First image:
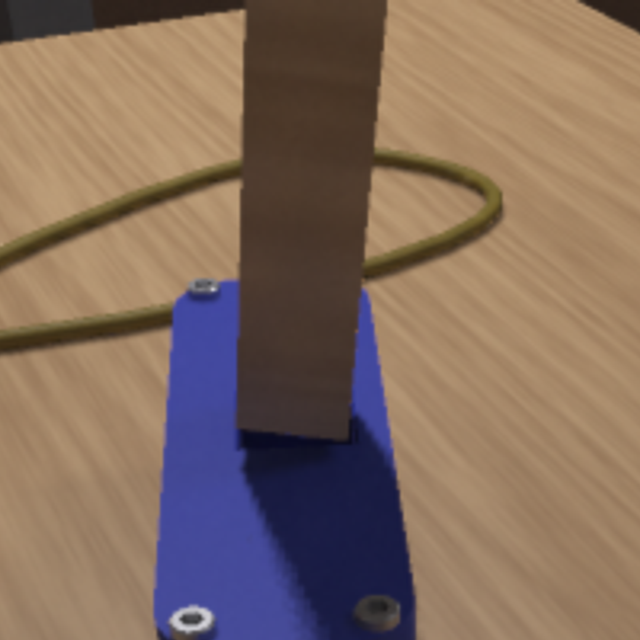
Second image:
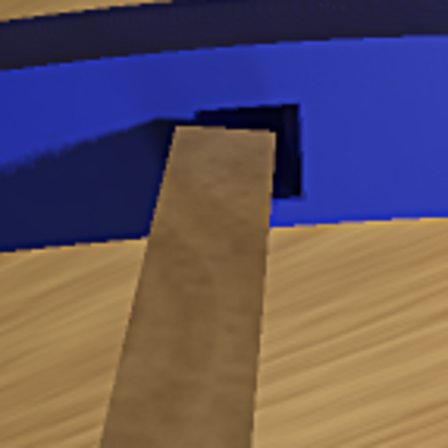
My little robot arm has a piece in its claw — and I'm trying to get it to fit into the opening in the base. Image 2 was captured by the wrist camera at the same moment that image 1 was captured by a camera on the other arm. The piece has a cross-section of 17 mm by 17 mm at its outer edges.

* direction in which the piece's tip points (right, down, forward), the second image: [0.11, -0.71, 0.69]

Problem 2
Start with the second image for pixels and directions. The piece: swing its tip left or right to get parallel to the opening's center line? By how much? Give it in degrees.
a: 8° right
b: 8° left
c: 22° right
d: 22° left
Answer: b

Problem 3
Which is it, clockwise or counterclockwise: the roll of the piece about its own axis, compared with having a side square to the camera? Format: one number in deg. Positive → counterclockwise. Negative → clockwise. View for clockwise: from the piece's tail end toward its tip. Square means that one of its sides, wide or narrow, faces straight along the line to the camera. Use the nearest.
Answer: 5
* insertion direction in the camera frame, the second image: [-0.01, -0.62, 0.78]

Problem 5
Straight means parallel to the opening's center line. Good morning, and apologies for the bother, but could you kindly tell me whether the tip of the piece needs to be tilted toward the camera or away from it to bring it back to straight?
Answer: Away

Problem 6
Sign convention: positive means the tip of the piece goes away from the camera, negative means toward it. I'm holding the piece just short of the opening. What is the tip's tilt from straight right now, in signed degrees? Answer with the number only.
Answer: -6
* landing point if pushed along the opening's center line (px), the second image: (223, 159)
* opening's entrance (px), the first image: (295, 416)

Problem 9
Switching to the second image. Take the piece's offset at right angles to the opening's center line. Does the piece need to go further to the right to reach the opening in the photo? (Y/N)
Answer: Y

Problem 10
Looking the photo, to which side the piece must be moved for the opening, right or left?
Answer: Right
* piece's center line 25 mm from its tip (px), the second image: (212, 250)

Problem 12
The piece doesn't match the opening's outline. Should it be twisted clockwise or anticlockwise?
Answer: anticlockwise

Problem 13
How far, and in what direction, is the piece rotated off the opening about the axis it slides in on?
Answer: 6 degrees clockwise
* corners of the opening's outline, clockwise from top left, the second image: (194, 112), (297, 104), (302, 198), (202, 206)
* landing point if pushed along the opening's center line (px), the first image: (298, 430)
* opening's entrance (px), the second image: (249, 156)
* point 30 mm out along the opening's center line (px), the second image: (261, 230)
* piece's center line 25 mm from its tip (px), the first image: (304, 258)
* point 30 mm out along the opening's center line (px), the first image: (280, 233)
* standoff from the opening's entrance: 4.7 mm
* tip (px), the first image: (296, 403)
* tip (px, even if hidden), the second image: (224, 170)
